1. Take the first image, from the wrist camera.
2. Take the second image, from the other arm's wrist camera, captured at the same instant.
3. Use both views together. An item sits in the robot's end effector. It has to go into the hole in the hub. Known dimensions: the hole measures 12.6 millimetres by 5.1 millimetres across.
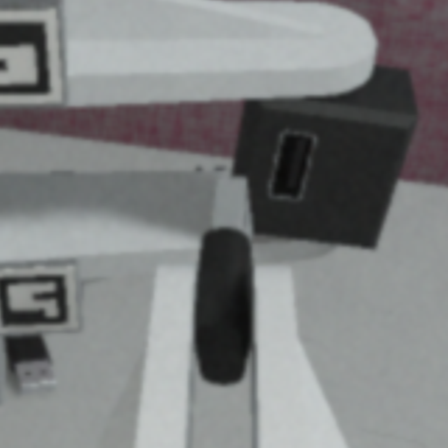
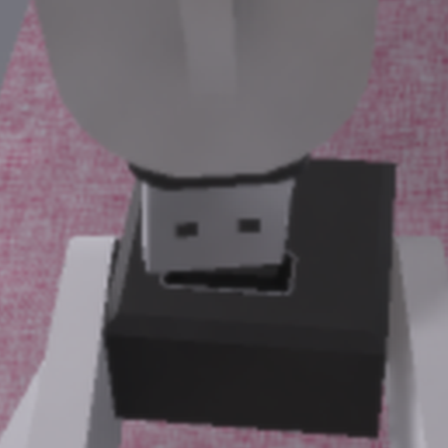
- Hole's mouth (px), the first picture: [291, 166]
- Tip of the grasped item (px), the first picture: [234, 207]
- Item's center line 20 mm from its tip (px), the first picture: [224, 301]
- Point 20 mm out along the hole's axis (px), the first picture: [294, 243]
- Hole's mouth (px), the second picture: [228, 269]
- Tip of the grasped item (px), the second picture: [212, 250]
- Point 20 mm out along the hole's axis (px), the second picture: [221, 120]
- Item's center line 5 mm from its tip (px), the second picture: [214, 212]
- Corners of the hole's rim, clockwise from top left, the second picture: [169, 246], [293, 254], [289, 293], [162, 284]
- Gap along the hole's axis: 13.1 mm
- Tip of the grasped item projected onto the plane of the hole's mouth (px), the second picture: [217, 341]
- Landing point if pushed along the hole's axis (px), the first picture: [236, 158]
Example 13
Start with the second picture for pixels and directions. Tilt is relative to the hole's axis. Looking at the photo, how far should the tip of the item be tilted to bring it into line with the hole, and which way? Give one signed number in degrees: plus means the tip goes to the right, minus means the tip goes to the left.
4°
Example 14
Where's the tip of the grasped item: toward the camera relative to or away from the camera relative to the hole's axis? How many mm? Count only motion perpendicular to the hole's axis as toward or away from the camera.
9.1 mm toward
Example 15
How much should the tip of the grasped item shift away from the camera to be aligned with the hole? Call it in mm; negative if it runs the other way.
9.1
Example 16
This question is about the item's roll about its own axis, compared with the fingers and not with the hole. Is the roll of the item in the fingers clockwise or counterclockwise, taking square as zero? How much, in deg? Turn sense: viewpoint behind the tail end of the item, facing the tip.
6° counterclockwise
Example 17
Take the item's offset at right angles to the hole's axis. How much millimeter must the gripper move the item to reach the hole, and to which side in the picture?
1.5 mm to the right
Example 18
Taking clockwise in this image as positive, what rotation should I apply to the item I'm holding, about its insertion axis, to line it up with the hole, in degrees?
+14°
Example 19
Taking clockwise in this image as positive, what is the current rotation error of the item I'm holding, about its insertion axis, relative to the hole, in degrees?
-14°
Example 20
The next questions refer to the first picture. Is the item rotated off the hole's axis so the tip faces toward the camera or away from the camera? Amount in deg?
4° toward
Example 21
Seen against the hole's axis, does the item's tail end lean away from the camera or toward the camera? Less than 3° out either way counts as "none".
Away
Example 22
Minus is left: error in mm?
-9.1 mm
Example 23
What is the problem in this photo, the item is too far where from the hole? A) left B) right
A
